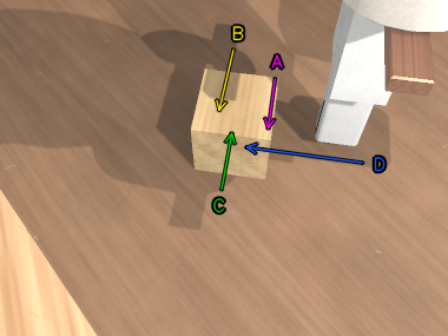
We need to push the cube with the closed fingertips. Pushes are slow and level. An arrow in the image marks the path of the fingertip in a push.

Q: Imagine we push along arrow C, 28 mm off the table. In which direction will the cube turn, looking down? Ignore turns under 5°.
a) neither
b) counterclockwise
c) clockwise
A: a
